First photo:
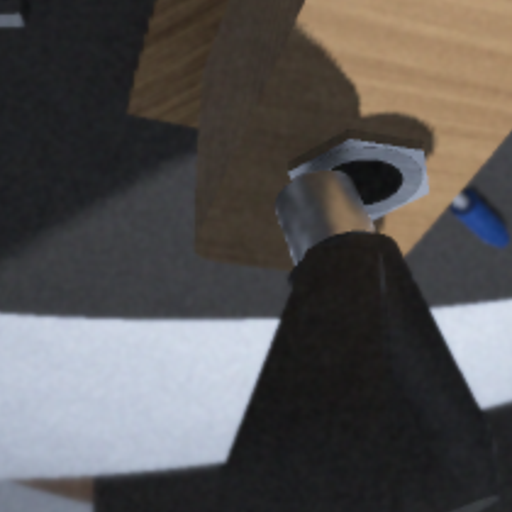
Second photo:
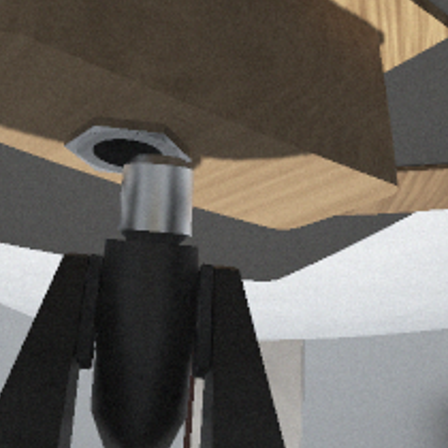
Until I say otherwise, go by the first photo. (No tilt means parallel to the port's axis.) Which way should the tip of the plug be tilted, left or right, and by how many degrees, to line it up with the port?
Right, 14.7 degrees

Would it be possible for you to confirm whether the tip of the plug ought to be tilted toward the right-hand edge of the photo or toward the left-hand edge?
It ought to be tilted toward the right-hand edge.

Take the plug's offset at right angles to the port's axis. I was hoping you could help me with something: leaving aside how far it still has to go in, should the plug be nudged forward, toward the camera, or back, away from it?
back

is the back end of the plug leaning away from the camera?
no

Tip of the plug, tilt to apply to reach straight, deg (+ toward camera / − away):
2.4°

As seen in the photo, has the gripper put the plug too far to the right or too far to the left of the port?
It has put it too far to the left.
